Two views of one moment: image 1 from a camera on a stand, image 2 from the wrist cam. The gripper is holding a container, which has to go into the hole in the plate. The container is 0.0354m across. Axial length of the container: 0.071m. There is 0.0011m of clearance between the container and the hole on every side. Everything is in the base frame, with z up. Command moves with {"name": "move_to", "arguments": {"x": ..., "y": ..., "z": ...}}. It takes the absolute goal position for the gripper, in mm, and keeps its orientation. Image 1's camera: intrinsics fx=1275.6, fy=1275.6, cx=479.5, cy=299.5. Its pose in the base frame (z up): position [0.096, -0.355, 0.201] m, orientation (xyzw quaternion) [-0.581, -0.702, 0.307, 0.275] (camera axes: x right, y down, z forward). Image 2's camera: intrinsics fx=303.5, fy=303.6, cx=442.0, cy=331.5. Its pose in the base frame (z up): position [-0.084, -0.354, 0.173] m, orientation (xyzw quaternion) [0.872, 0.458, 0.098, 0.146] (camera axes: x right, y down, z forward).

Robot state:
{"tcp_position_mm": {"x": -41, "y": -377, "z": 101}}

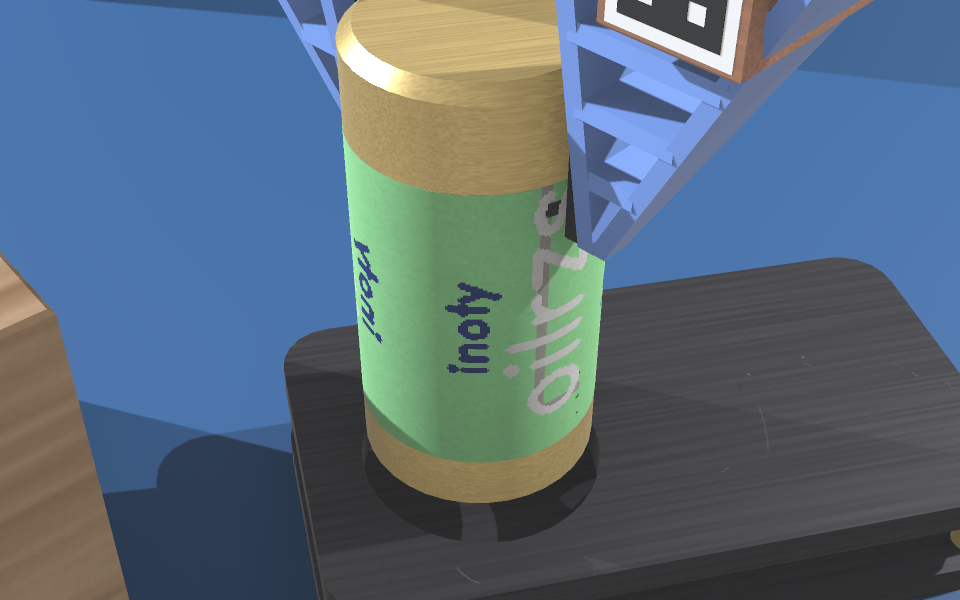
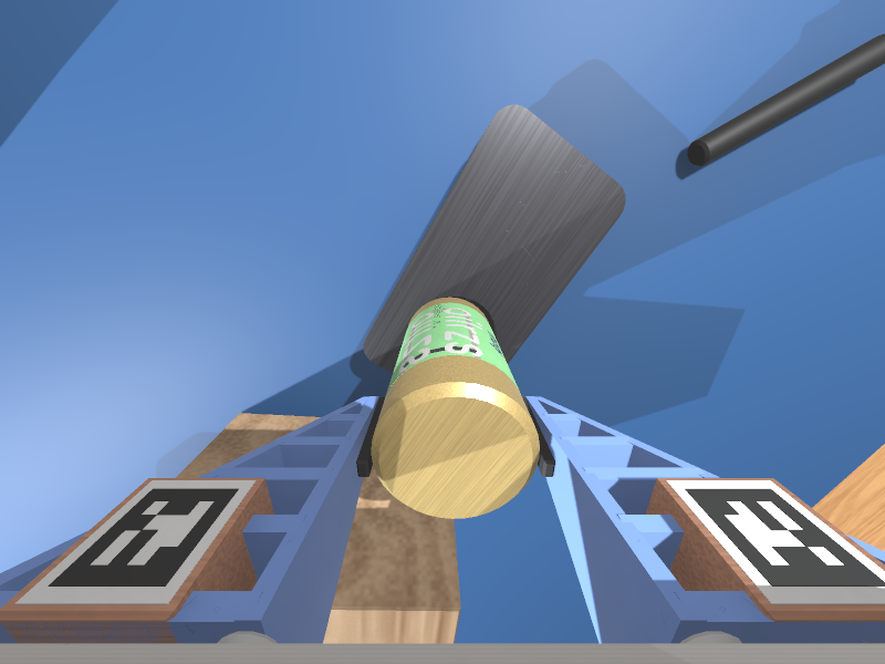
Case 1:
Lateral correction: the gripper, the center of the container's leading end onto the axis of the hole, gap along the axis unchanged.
{"name": "move_to", "arguments": {"x": -38, "y": -376, "z": 101}}
